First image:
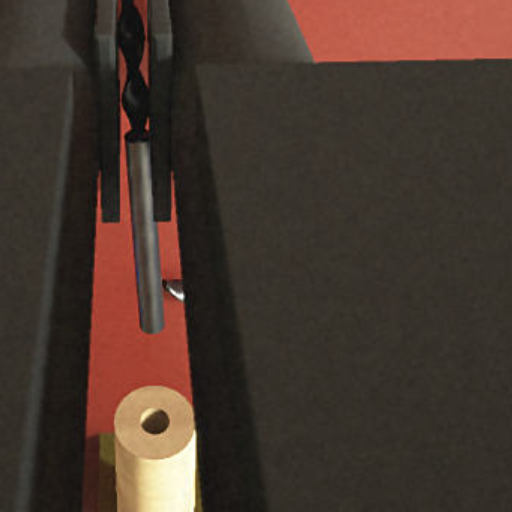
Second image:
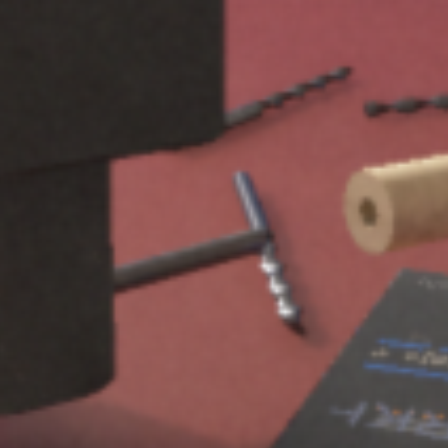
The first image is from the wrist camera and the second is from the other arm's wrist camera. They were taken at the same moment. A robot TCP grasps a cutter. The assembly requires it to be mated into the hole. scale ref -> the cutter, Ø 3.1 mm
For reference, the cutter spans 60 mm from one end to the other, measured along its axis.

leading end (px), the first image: (152, 326)
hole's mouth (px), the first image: (154, 421)
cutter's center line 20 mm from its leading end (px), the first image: (141, 186)
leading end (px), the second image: (260, 239)
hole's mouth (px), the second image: (368, 212)
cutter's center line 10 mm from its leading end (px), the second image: (188, 260)
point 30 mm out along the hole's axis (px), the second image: (149, 256)
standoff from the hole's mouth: 15.5 mm
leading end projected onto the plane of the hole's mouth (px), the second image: (369, 218)
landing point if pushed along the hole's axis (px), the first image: (153, 416)
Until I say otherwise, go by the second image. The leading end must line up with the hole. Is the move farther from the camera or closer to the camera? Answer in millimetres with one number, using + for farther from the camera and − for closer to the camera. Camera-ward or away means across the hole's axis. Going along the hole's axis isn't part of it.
-0.1
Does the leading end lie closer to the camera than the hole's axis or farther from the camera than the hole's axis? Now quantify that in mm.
0.1 mm farther
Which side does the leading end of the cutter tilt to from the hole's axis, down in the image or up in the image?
up
